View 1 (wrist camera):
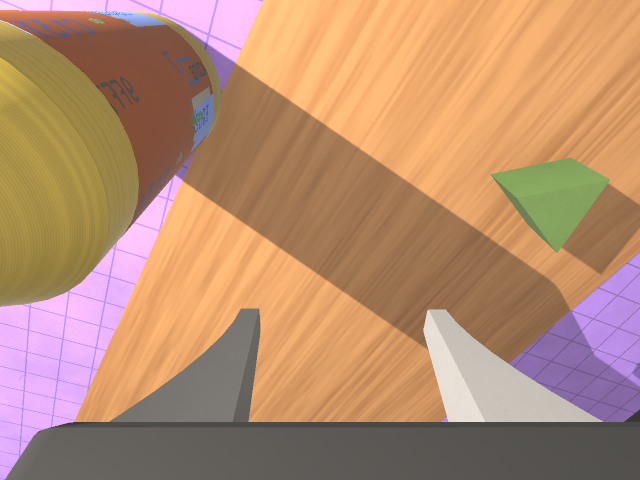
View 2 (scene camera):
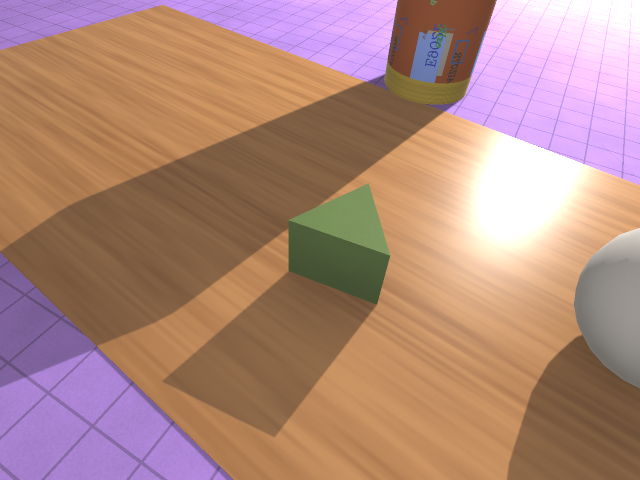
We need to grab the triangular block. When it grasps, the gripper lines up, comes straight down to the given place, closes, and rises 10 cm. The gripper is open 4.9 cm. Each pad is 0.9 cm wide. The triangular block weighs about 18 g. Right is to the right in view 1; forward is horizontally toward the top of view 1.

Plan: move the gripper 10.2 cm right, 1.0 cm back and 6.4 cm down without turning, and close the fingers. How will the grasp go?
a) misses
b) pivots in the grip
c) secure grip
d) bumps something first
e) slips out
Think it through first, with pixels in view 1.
Open fingertips: (502, 237) and (608, 238)
Their height above the table: 3.4 cm
Way in: clear.
Between the pads: nothing. They close 0.4 cm short of it.
Answer: a
